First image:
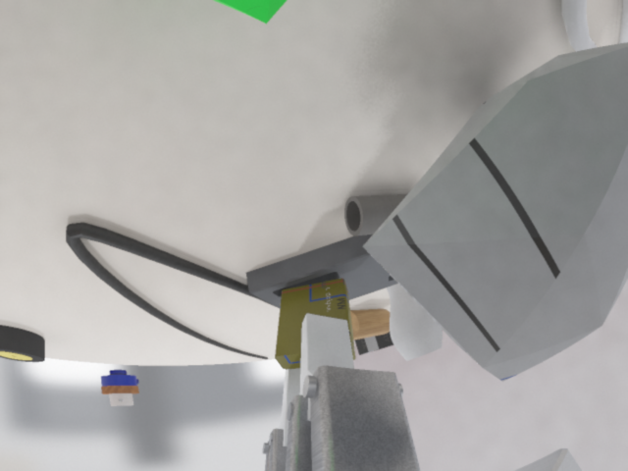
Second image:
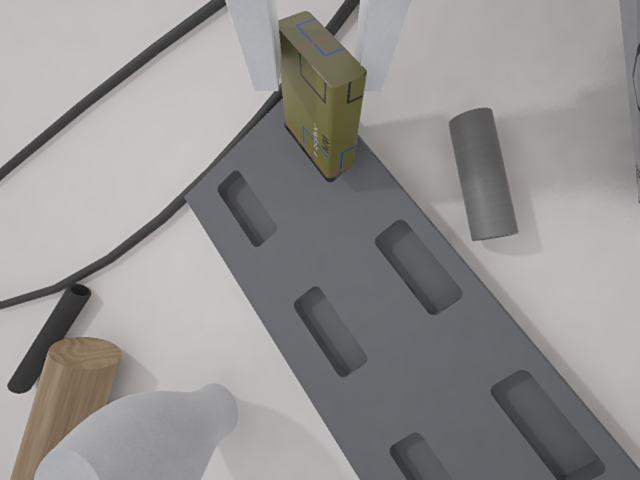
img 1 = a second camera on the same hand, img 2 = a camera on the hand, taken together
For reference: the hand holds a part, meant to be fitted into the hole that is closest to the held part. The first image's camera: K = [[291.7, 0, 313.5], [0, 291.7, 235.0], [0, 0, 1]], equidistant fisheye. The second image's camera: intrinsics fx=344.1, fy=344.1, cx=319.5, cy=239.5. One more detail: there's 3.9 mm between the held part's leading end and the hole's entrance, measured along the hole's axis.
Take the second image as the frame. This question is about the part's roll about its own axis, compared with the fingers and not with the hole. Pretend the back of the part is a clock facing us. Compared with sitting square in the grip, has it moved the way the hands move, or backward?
It has moved backward, 31.7°.
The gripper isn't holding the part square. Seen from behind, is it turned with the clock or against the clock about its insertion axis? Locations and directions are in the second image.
It's turned against the clock.
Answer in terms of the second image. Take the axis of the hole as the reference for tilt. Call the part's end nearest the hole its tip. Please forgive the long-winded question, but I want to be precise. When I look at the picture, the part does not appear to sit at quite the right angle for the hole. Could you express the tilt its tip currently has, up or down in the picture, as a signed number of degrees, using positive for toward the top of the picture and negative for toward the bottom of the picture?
-22.9°
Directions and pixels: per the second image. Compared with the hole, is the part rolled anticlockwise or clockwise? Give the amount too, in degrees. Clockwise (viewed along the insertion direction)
1.5 degrees clockwise
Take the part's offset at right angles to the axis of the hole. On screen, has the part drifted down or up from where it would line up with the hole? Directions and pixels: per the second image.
Down
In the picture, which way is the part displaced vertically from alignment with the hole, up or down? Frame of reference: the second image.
Down
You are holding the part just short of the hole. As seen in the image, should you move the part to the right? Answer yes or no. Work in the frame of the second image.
No
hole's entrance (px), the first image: (306, 285)
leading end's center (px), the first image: (315, 292)
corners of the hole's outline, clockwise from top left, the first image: (270, 291), (336, 270), (340, 278), (280, 297)
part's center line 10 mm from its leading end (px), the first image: (315, 311)
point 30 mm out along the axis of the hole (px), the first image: (326, 358)
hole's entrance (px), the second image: (317, 141)
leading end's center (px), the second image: (318, 143)
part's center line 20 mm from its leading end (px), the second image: (318, 86)
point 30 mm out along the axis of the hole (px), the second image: (271, 99)
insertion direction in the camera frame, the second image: [0.35, 0.05, 0.94]
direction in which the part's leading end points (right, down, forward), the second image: [-0.01, 0.44, 0.90]
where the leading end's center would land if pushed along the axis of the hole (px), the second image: (322, 147)
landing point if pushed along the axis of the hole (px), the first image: (312, 283)
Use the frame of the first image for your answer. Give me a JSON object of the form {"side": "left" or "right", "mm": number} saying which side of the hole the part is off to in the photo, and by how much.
{"side": "right", "mm": 2.5}
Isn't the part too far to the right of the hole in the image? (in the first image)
Yes
